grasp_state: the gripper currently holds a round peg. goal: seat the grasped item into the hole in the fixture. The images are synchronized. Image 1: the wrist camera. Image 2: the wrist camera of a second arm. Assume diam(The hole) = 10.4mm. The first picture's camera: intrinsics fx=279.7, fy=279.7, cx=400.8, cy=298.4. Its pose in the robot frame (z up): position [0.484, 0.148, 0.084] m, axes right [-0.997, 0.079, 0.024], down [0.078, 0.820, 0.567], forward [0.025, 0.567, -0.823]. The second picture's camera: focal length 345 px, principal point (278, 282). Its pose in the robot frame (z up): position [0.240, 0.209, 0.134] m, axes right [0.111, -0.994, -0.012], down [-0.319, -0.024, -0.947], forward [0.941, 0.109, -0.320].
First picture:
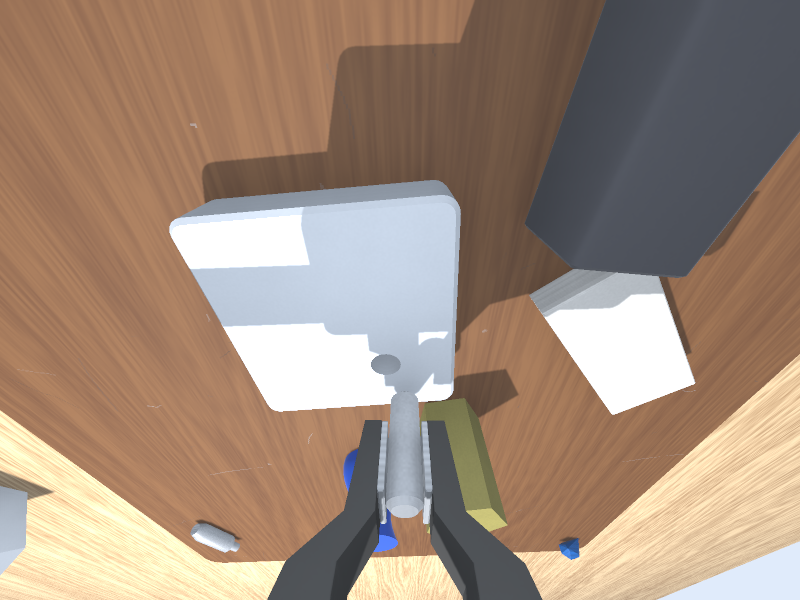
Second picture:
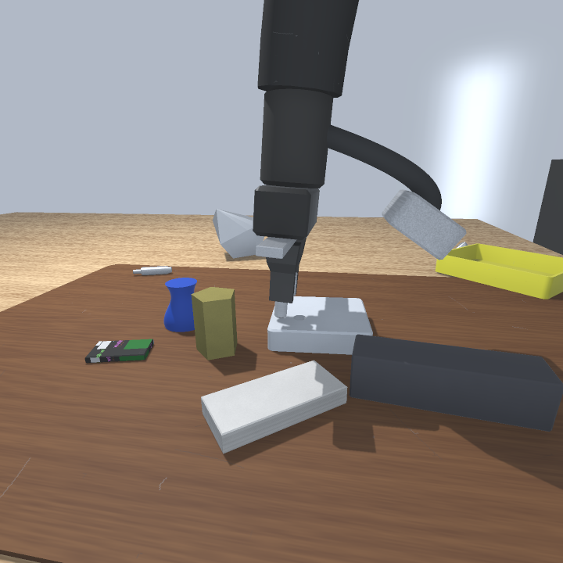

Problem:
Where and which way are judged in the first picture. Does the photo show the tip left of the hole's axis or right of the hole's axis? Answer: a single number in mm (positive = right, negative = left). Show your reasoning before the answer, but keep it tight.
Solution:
Tip at (404, 397), hole at (385, 364)
Gap along the axis ≈ 2.8 mm
Pushed straight in, it lands at (404, 391)
Its miss has a component of 18.4 px right
Scale that way ≈ 2.78 px/mm
Offset = 18.4 / 2.78 = 6.6 mm
Answer: 6.6
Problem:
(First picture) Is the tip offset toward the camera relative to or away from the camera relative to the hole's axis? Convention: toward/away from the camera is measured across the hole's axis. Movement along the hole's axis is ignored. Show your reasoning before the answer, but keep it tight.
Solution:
The first picture: tip at (404, 397), hole at (385, 364)
The second picture: tip at (280, 316), hole at (299, 317)
Let g be the gap along the axis, d the offset away from the first picture's camera, and s the offset to the right in the first picture
s ≈ 6.6 mm
In the first picture it looks 11.7 mm out along the axis: 0.74 g + 0.67 d - 0.03 s = 11.7
In the second picture it looks -15.3 mm across the axis (right is positive): -0.99 d - 0.13 s = -15.3
Solving: g = 2.9 mm, d = 14.6 mm
Answer: Away
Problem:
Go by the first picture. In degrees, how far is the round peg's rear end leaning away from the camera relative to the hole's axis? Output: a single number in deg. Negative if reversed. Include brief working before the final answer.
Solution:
Tip at (404, 397)
30 mm back along its center line: (404, 486)
If it were straight, that would be at (408, 490)
The difference has a component of 3.6 px toward the camera
At about 1.59 px/mm, that's 3.6 / 1.59 = 2.3 mm
Its rear end leans asin(2.3 / 30) = 4° that way, so its tip points away from the camera
Answer: -4
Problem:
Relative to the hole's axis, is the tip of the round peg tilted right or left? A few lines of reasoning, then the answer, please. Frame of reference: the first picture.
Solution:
Tip at (404, 397)
30 mm back along its center line: (404, 486)
If it were straight, that would be at (408, 490)
The difference has a component of 3.7 px left
At about 3.62 px/mm, that's 3.7 / 3.62 = 1.0 mm
Its rear end leans asin(1.0 / 30) = 2° that way, so its tip points right
Answer: Right
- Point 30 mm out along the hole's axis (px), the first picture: (383, 453)
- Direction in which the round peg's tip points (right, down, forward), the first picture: [0.01, -0.50, 0.86]
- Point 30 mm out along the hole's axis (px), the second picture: (299, 282)
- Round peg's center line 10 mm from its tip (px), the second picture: (281, 304)
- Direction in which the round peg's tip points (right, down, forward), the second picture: [-0.07, 0.95, 0.30]
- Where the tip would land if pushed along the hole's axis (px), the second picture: (280, 319)
